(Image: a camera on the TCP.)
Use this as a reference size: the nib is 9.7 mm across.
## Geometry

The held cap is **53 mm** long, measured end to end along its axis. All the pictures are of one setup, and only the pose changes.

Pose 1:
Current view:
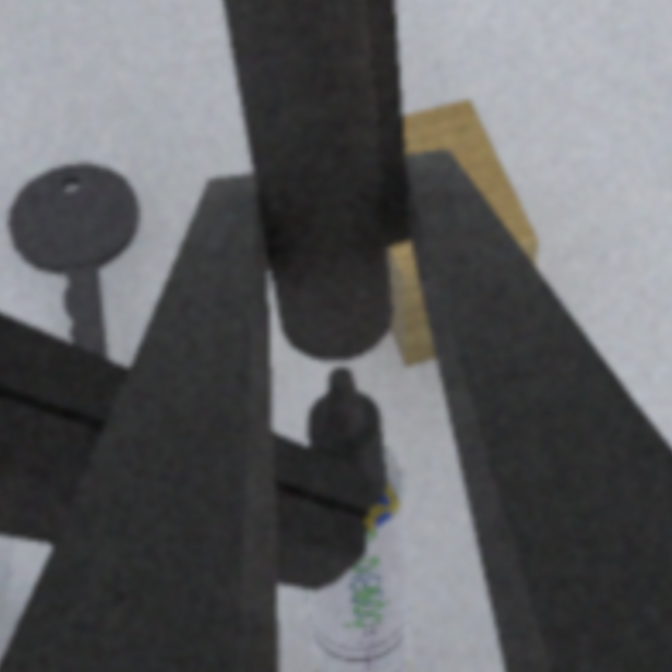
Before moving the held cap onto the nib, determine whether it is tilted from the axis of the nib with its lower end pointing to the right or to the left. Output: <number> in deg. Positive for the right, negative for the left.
2
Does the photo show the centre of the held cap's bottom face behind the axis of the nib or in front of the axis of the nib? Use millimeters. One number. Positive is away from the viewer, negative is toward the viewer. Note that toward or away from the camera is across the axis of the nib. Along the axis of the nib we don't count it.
-2
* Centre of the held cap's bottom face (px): (336, 315)
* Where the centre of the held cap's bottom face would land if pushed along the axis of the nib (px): (342, 391)

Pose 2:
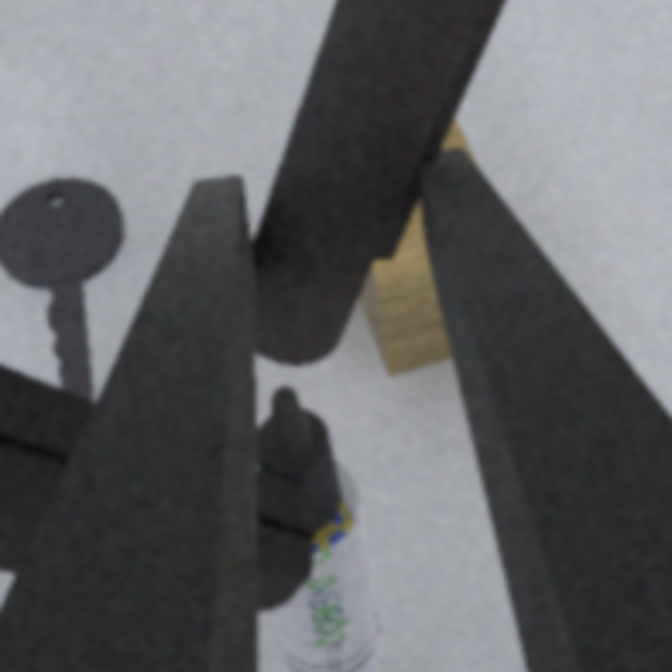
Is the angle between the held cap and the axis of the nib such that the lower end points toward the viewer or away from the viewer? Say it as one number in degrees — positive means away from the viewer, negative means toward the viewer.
-1
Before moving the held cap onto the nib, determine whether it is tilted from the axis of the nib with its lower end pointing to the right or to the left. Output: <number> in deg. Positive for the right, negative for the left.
-19
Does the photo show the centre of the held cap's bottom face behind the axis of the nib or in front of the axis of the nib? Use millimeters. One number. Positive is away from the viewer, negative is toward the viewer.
-1
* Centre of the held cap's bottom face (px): (286, 320)
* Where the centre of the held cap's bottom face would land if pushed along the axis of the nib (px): (300, 399)
